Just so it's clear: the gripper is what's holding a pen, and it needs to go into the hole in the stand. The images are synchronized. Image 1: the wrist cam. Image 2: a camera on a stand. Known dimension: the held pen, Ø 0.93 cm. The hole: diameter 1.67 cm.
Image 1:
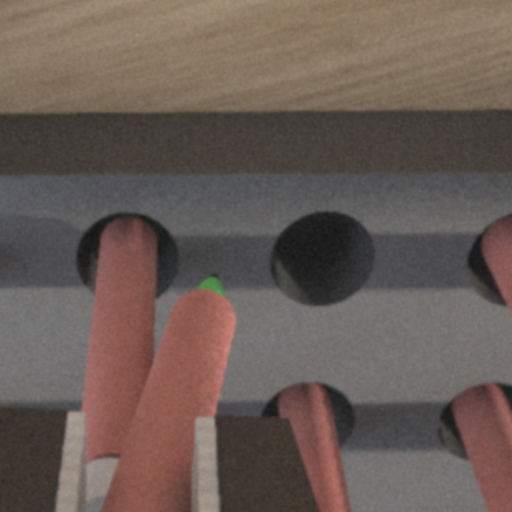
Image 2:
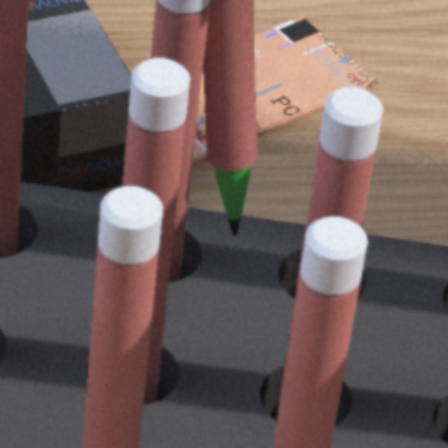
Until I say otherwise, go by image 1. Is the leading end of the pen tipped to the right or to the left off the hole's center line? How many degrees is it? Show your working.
Leading end at x=215, y=275
50 mm back along its center line: x=172, y=423
If it were straight, that would be at x=227, y=464
The difference has a component of 45.9 px to the left
At about 8.28 px/mm, that's 45.9 / 8.28 = 5.5 mm
Its tail end leans asin(5.5 / 50) = 6° that way, so its leading end points to the right
Answer: right, 6°
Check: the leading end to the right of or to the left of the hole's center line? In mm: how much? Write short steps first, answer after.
Leading end at x=215, y=275, hole at x=322, y=260
Gap along the axis ≈ 6.8 mm
Pushed straight in, it lands at x=214, y=256
Its miss has a component of 106.7 px to the left
Scale that way ≈ 6.32 px/mm
Offset = 106.7 / 6.32 = 16.9 mm
Answer: left, 16.9 mm
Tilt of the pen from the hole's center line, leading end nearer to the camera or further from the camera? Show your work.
Leading end at x=215, y=275
50 mm back along its center line: x=172, y=423
If it were straight, that would be at x=227, y=464
The difference has a component of 44.7 px nearer to the camera
At about 6.82 px/mm, that's 44.7 / 6.82 = 6.6 mm
Its tail end leans asin(6.6 / 50) = 8° that way, so its leading end points further from the camera
Answer: further
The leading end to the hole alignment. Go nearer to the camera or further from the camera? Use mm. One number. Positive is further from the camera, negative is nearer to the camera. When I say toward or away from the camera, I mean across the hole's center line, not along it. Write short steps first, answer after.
Image 1: leading end at x=215, y=275, hole at x=322, y=260
Image 2: leading end at x=234, y=234, hole at x=322, y=276
Let g be the gap along the axis, d the offset away from image 1's camera, and s the offset to the right in image 1
s ≈ -16.9 mm
In image 1 it looks -1.9 mm out along the axis: 0.45 g + 0.89 d + 0.09 s = -1.9
In image 2 it looks 5.1 mm out along the axis: 0.72 g - 0.68 d + 0.14 s = 5.1
Solving: g = 6.7 mm, d = -3.8 mm
Answer: 3.8
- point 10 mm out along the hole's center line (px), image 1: x=329, y=289
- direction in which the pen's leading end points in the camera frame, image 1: [0.17, -0.52, 0.84]
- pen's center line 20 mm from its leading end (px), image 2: x=231, y=145
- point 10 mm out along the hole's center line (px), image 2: x=328, y=238
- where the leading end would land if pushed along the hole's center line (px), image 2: x=231, y=260
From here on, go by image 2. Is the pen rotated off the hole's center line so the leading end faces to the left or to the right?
right
